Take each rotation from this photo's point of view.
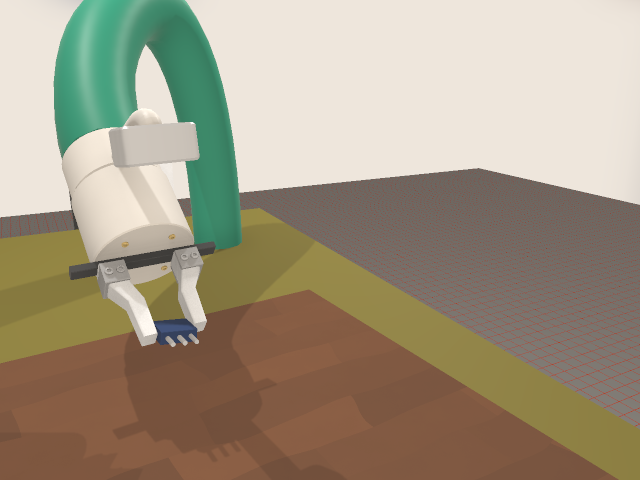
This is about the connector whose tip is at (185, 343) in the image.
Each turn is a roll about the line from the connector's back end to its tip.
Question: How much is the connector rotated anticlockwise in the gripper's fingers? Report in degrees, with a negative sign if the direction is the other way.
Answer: -9
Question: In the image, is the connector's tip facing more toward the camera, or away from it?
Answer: Toward
